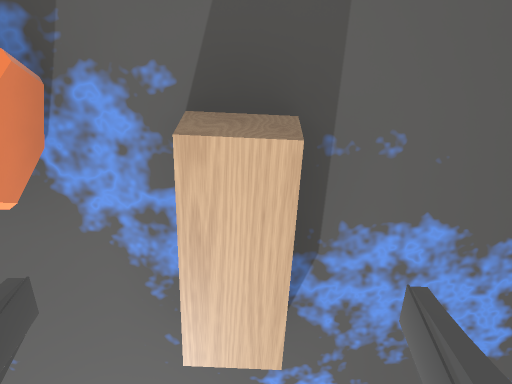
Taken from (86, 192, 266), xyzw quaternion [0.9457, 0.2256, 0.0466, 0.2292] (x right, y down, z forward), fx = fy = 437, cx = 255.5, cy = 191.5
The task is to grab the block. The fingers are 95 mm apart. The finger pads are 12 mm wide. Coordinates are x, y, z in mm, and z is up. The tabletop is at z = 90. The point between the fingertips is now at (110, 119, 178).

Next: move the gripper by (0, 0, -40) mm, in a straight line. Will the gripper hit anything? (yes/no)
no

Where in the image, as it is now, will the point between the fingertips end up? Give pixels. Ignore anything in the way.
(228, 219)

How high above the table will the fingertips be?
48 mm

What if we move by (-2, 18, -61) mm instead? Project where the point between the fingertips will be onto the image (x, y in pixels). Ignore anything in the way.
(249, 149)

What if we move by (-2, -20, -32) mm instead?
(196, 275)

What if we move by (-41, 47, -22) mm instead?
(150, 38)

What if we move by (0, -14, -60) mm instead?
(217, 220)

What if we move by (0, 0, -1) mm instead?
(218, 295)

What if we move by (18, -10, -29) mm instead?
(263, 280)
